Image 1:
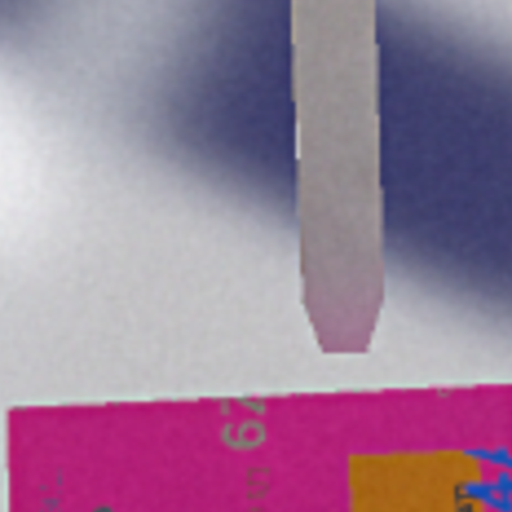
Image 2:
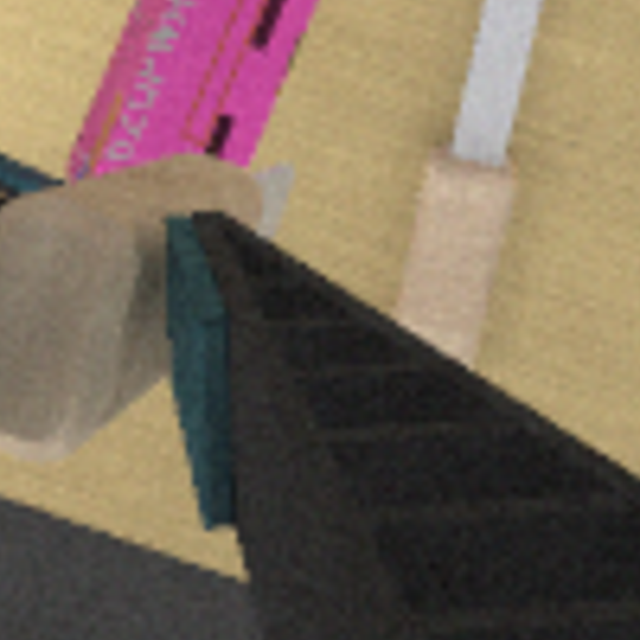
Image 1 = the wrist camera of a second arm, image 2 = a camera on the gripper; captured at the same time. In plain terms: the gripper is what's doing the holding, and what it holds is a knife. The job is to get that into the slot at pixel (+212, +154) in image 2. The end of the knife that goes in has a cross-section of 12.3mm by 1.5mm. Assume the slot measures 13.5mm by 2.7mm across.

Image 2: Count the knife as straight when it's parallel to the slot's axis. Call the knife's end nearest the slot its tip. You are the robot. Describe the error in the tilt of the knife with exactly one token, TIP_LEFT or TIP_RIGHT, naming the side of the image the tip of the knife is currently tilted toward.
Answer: TIP_RIGHT

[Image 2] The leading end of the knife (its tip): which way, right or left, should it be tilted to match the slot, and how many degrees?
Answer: Left, 16°

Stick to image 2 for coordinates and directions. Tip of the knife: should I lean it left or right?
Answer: Left.

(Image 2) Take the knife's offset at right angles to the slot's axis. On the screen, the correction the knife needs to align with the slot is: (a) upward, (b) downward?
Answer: (a) upward

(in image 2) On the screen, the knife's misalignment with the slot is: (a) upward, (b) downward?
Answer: (b) downward

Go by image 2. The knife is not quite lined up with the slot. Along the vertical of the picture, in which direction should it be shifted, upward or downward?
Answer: Upward

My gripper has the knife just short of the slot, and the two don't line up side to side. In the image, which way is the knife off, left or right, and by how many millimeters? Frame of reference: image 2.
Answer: Right, 11 mm

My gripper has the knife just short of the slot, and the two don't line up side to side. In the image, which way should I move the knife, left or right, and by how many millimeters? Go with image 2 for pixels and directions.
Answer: Left, 11 mm

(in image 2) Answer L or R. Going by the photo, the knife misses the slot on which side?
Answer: R

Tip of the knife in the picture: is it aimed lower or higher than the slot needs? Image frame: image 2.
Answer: lower

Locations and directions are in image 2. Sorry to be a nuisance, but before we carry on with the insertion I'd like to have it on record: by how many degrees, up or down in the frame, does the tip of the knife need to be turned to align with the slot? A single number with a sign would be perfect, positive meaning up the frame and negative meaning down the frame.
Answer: +6°

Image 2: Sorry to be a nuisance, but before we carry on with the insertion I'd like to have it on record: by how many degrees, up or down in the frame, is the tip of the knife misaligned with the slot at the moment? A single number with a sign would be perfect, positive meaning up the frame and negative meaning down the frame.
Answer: -6°

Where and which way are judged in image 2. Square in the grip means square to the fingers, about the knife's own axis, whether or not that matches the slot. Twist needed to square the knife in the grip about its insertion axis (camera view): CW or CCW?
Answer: CCW

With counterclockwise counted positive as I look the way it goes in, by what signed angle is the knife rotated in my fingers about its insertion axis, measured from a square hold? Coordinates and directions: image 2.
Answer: -20°
